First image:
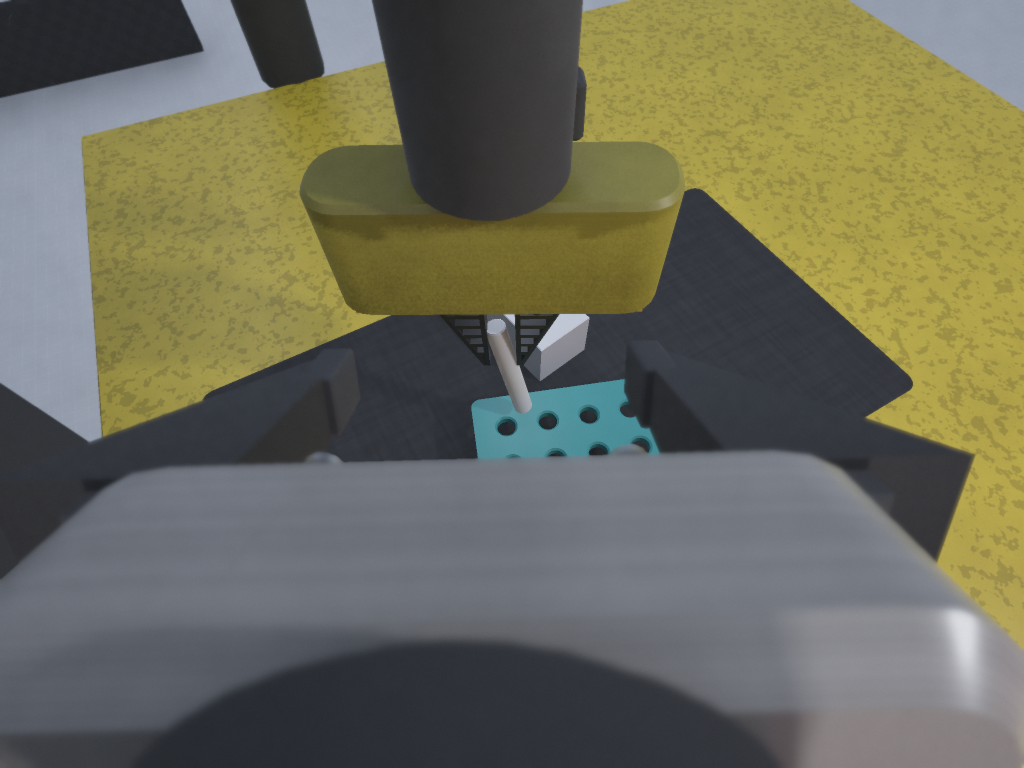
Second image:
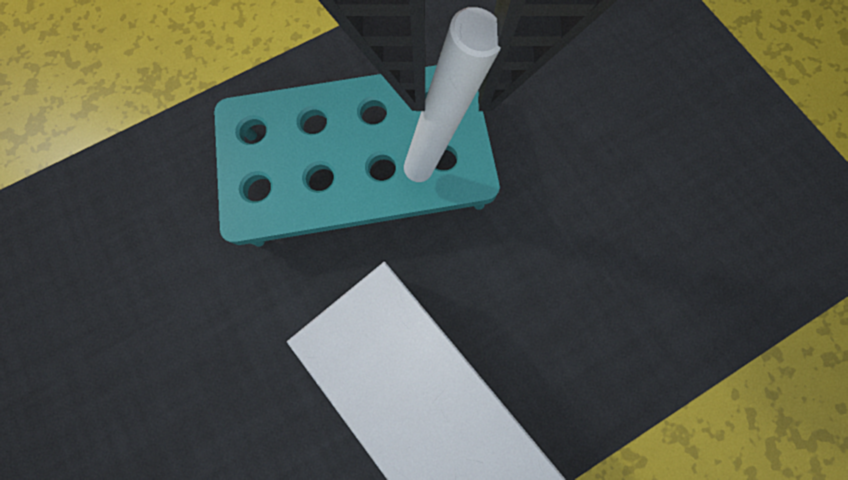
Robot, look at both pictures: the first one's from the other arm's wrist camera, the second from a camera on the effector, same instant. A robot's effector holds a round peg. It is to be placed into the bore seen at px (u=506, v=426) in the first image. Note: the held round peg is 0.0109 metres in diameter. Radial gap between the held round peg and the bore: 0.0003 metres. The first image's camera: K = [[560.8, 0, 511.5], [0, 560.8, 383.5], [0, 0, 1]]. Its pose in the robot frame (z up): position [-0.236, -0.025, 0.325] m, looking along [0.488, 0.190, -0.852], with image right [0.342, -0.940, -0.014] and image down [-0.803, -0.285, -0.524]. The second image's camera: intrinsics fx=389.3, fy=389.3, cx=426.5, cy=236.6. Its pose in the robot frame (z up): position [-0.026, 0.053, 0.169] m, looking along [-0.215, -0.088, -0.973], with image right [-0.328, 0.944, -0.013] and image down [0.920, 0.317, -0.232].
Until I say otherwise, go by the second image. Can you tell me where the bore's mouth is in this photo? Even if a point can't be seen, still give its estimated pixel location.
(443, 156)
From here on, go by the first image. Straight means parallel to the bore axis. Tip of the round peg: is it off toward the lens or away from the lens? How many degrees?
Toward the lens, 3°
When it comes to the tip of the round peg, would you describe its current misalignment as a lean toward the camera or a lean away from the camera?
Toward
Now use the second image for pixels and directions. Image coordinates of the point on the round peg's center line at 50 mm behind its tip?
(448, 99)
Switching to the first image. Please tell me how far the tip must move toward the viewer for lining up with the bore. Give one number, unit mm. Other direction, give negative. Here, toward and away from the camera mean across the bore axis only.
8.8
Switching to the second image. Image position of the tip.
(418, 168)
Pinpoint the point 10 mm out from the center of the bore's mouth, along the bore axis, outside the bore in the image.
(444, 145)
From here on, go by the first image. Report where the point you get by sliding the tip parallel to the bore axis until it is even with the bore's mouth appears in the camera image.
(523, 413)
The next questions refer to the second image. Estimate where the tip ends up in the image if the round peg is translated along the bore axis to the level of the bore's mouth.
(418, 177)
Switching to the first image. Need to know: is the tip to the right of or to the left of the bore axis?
Right
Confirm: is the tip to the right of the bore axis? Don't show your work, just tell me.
Yes
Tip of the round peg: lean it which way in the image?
Left
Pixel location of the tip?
(523, 406)
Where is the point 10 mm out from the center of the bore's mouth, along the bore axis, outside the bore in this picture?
(506, 418)
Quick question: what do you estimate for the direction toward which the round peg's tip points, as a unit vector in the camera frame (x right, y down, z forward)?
[0.20, 0.55, 0.81]
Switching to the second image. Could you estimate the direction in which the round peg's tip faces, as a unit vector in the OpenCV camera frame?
[-0.18, 0.19, 0.97]
